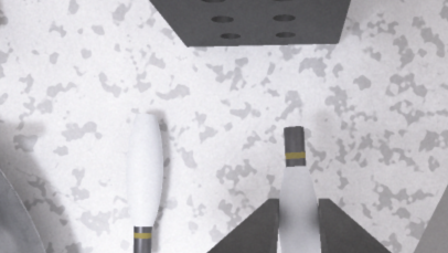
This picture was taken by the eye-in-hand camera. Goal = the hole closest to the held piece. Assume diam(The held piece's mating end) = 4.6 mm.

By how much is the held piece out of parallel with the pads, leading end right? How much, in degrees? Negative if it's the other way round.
-3

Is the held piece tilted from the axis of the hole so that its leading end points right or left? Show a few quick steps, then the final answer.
Leading end at (293, 127)
20 mm back along its center line: (299, 217)
If it were straight, that would be at (295, 218)
The difference has a component of 3.3 px right
At about 4.5 px/mm, that's 3.3 / 4.5 = 0.7 mm
Its back end leans asin(0.7 / 20) = 2° that way, so its leading end points left
So: Left

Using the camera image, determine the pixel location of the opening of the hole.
(284, 18)

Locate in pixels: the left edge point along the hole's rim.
(272, 18)

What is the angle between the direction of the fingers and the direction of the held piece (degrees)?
74

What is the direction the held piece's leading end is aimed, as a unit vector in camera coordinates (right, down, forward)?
[-0.06, -1.00, -0.06]

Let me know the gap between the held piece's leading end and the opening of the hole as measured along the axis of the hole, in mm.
23.5

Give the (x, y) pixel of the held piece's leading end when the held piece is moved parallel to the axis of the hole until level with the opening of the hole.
(291, 18)
